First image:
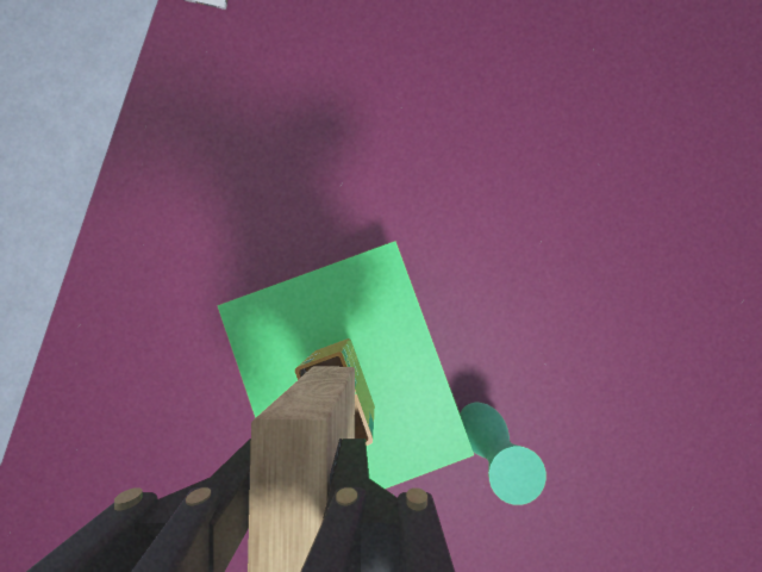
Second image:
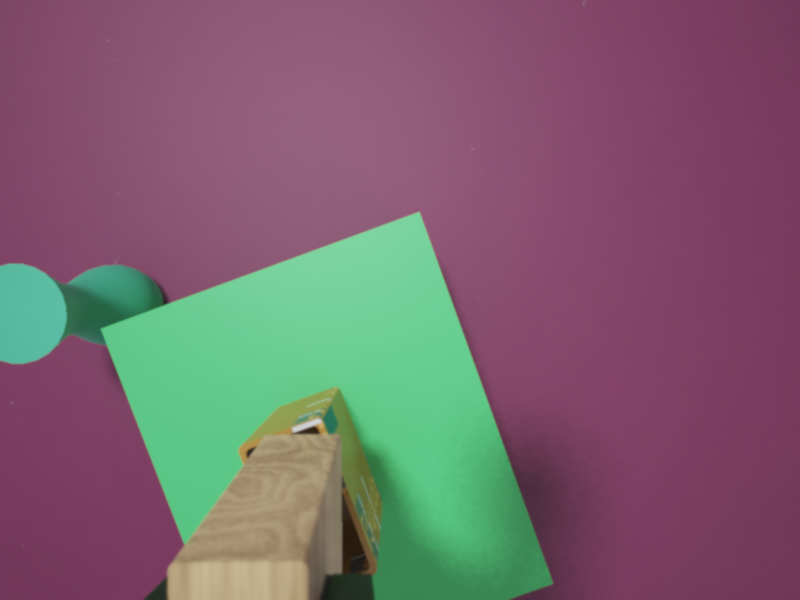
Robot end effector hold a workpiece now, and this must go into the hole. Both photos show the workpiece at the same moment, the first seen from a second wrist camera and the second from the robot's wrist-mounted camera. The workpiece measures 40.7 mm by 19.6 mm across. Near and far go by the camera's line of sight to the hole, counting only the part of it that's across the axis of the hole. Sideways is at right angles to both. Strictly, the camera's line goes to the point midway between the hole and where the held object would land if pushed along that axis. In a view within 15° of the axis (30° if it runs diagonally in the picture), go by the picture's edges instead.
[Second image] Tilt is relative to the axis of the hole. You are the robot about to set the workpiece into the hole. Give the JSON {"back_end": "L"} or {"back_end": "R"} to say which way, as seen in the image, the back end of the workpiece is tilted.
{"back_end": "R"}
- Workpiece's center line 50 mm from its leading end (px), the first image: (296, 485)

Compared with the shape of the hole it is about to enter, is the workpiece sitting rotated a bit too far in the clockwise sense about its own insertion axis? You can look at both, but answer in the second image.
Yes
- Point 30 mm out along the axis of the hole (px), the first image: (319, 437)
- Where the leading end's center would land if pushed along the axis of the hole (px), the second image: (306, 504)
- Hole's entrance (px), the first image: (333, 405)
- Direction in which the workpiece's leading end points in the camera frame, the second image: [-0.03, -0.05, 1.00]

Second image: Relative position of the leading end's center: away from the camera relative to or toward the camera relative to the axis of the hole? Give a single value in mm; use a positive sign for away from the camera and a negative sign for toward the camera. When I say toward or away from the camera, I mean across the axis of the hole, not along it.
-1.2

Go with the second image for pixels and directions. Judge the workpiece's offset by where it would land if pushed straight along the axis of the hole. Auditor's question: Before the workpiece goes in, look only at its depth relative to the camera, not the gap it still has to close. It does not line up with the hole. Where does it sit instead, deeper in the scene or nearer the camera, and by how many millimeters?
Nearer the camera, 1.2 mm
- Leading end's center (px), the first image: (332, 412)

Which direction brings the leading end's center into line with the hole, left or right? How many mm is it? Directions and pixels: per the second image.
Right, 0.9 mm

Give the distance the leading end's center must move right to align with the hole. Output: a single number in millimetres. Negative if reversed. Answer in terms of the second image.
0.9
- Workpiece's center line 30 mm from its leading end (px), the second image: (278, 585)
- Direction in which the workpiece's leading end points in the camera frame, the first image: [0.03, 0.05, 1.00]
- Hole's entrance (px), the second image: (308, 510)
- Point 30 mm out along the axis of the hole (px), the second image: (281, 577)

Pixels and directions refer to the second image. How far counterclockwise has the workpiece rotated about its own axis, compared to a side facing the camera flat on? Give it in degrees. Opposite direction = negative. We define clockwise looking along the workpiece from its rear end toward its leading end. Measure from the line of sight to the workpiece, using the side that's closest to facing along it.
19
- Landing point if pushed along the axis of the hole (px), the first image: (334, 408)
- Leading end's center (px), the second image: (303, 512)
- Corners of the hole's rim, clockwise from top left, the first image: (297, 370), (339, 355), (369, 440), (327, 456)
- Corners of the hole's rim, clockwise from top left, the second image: (244, 450), (316, 424), (371, 569), (299, 595)
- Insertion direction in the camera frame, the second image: [0.00, -0.04, 1.00]

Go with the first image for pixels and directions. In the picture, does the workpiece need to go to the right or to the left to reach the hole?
It needs to go to the left.

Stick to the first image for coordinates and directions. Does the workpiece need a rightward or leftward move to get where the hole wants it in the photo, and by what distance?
Leftward, 0.9 mm
